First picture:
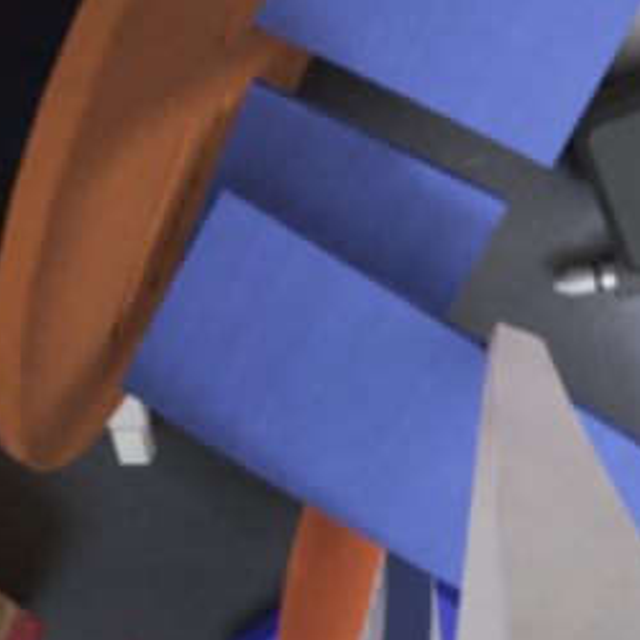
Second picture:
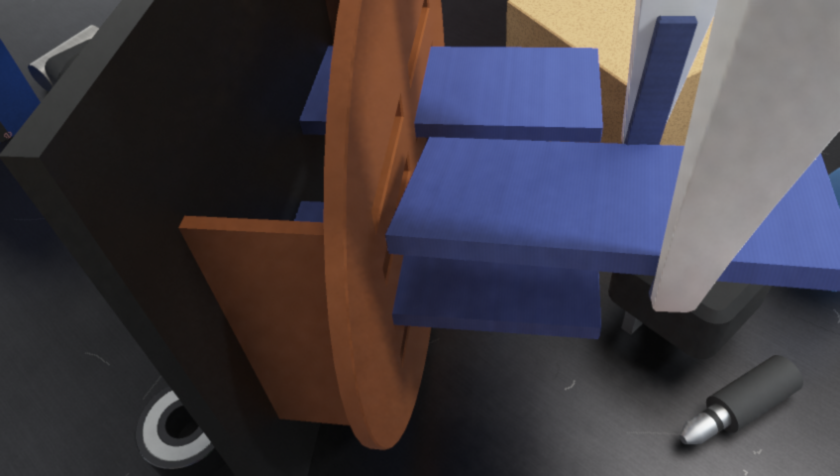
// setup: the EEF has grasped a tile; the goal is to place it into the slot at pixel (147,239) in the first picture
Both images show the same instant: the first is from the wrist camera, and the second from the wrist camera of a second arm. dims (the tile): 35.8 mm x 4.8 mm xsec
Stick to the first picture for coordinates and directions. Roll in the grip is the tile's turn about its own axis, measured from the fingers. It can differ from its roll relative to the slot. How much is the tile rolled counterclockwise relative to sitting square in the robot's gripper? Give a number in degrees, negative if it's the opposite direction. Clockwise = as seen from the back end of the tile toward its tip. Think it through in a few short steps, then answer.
Across its tip, its midline runs from x=123, y=382 to x=227, y=186
Square in the fingers, that would run from x=130, y=374 to x=221, y=190
So it's rolled about 10° clockwise
Answer: -10
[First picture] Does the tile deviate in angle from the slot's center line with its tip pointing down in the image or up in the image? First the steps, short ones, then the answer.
Tip at x=171, y=288
50 mm back along its center line: x=454, y=461
If it were straight, that would be at x=471, y=426
The difference has a component of 38.2 px down in the image
At about 6.53 px/mm, that's 38.2 / 6.53 = 5.8 mm
Its back end leans asin(5.8 / 50) = 7° that way, so its tip points up in the image
Answer: up
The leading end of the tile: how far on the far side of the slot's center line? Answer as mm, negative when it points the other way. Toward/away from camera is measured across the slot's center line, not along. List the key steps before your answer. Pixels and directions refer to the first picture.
The first picture: tip at x=171, y=288, slot at x=147, y=239
The second picture: tip at x=410, y=190, slot at x=389, y=159
Let g be the gap along the axis, d the offset away from the first picture's camera, and s the offset downward in the first picture
s ≈ 5.0 mm
In the first picture it looks 6.4 mm out along the axis: 0.98 g + 0.19 d = 6.4
In the second picture it looks 6.5 mm across the axis (down is positive): 0.97 d + 0.24 s = 6.5
Solving: g = 5.5 mm, d = 5.5 mm
Answer: 5.5
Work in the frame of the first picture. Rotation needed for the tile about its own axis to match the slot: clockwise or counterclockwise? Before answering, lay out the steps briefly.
Across its tip, its midline runs from x=123, y=382 to x=227, y=186
Matched to the slot, that would run from x=130, y=375 to x=221, y=190
So it's rolled about 9° clockwise
Answer: counterclockwise
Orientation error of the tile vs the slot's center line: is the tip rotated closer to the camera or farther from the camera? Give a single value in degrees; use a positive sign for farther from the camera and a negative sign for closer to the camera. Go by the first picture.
1
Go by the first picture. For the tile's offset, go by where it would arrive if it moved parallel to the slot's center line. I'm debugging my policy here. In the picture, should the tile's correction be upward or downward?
Upward
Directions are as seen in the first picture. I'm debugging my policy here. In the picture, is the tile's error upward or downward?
Downward
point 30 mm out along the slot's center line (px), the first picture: x=335, y=327
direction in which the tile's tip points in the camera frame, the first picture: [-0.84, -0.52, -0.12]
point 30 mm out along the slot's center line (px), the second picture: x=526, y=163
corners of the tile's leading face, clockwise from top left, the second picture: x=428, y=137, x=430, y=154, x=388, y=253, x=384, y=234
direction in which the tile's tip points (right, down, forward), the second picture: [-0.96, -0.07, 0.26]
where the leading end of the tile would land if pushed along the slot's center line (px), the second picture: x=385, y=189
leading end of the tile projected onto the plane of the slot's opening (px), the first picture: x=139, y=273
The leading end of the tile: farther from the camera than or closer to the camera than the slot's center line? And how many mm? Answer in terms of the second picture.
closer, 3.4 mm
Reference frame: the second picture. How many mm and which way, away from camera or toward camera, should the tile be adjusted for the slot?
3.4 mm away from the camera.
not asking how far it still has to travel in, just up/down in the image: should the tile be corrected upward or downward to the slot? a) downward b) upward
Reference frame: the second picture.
b
